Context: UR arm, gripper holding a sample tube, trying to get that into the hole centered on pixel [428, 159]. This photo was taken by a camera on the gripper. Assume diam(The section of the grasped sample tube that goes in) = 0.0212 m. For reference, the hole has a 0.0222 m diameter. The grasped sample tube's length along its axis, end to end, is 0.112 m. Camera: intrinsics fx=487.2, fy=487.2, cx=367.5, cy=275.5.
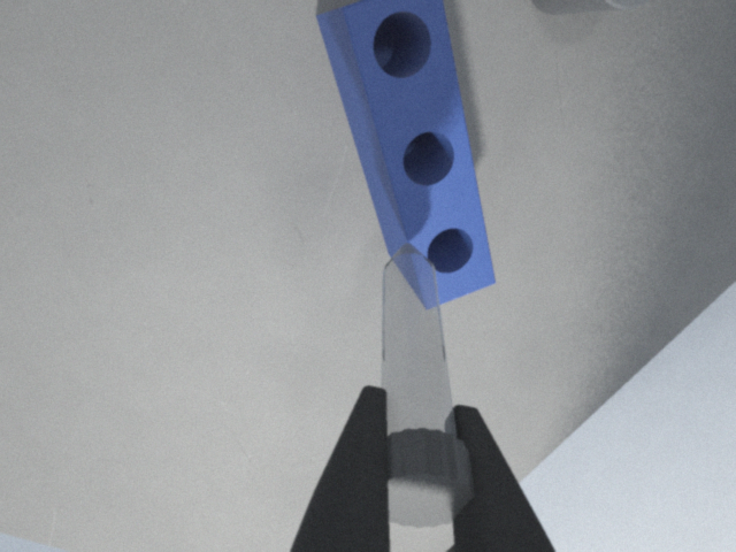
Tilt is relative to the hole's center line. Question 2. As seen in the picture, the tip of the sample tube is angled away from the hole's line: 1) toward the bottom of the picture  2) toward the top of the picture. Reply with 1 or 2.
2
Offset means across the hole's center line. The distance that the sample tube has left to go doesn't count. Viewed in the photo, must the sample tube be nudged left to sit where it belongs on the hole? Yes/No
No
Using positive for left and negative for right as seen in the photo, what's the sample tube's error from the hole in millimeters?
+9.2 mm
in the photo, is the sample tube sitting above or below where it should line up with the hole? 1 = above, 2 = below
2
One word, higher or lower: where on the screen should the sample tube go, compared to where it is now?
higher
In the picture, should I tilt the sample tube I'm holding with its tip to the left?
Yes
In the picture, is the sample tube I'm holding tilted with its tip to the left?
No
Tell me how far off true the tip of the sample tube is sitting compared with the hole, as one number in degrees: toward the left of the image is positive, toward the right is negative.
-15°
